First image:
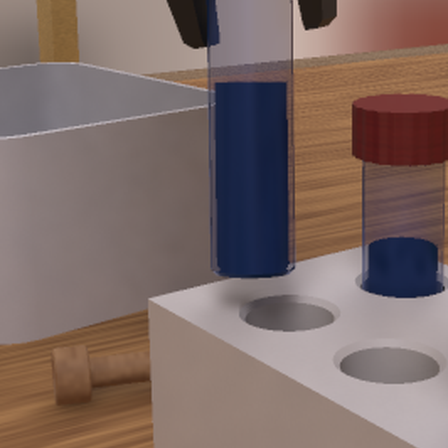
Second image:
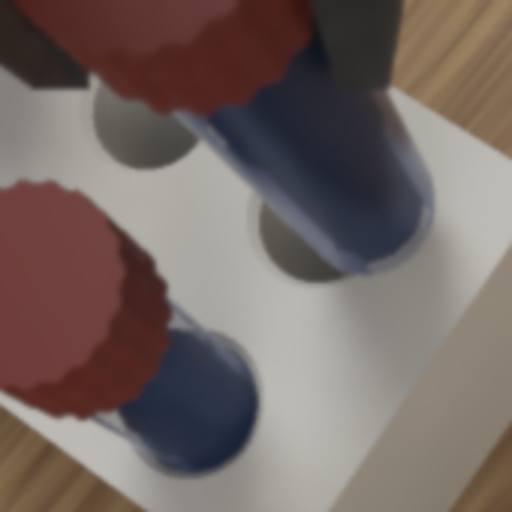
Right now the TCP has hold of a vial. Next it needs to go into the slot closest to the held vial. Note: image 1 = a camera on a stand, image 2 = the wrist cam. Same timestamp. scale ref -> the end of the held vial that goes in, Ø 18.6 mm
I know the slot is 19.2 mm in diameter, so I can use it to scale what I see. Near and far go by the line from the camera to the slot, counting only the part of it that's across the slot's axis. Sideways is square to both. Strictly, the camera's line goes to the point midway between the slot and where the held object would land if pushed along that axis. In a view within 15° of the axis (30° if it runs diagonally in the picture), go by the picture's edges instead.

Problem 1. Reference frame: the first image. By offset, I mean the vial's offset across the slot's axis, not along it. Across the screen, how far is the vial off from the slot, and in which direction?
7.7 mm to the left
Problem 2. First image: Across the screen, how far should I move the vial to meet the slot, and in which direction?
7.7 mm to the right
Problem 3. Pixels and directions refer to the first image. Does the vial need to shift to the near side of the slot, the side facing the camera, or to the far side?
near
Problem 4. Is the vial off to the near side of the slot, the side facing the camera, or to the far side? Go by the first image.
far
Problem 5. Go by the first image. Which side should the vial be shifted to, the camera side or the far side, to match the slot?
The camera side, 5.9 mm.
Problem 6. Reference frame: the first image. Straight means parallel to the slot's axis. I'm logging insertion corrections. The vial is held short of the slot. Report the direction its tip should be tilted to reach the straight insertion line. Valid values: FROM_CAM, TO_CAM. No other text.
FROM_CAM
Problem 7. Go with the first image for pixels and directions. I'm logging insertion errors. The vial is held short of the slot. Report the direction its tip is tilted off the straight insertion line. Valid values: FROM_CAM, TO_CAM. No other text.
TO_CAM
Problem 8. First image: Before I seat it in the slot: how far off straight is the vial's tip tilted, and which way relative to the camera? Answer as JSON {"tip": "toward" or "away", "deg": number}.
{"tip": "toward", "deg": 10}
